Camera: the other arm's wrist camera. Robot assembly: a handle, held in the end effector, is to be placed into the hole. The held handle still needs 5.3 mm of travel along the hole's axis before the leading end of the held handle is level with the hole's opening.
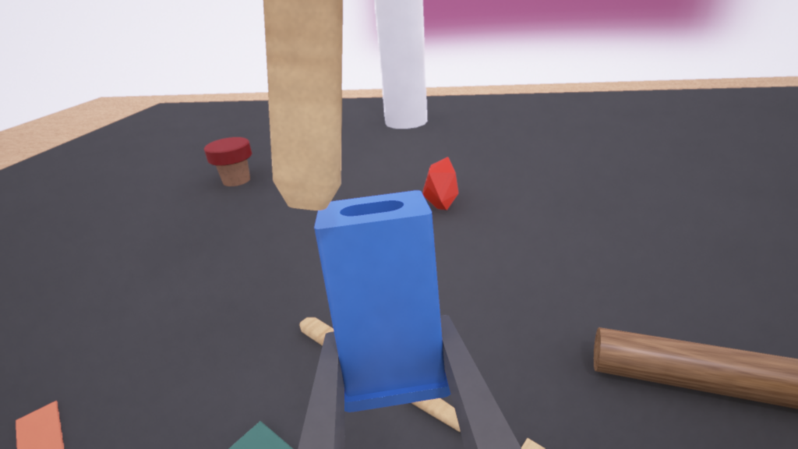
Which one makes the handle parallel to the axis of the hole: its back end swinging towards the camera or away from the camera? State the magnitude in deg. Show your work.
If it were straight, the handle would be seen about 73° from end-on
It's seen about 67° from end-on
Its back end leans 73 - 67 = 6° towards the camera, so its leading end points away from the camera
So: away, 6 deg
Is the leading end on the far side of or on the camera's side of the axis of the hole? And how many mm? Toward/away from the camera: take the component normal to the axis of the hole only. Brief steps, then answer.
Leading end at (307, 205), hole at (371, 208)
Gap along the axis ≈ 5.3 mm
Pushed straight in, it lands at (313, 236)
Its miss has a component of 18.9 px towards the camera
Scale that way ≈ 1.93 px/mm
Offset = 18.9 / 1.93 = 9.8 mm
So: camera's side, 9.8 mm
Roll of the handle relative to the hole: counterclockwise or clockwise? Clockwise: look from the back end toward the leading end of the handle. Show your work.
Across its leading end, its midline runs from (288, 203) to (327, 207)
Matched to the hole, that would run from (287, 205) to (327, 206)
So it's rolled about 13° clockwise
So: clockwise
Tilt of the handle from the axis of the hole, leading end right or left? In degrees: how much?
left, 9 deg
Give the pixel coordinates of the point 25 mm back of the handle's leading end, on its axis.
(303, 33)
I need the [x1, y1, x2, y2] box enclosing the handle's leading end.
[287, 200, 327, 210]
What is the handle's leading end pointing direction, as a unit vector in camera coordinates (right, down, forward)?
[-0.07, 0.90, 0.42]
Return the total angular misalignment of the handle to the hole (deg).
11 deg
